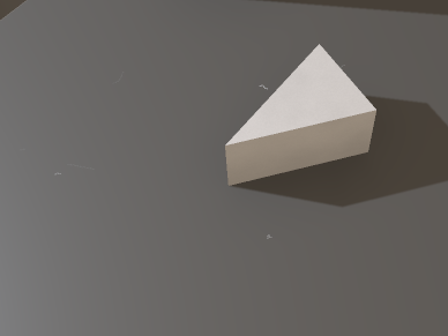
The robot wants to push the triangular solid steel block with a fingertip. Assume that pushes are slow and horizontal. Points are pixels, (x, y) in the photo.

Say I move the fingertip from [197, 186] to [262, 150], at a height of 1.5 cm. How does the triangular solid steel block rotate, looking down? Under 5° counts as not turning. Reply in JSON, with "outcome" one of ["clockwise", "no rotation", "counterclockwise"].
{"outcome": "no rotation"}
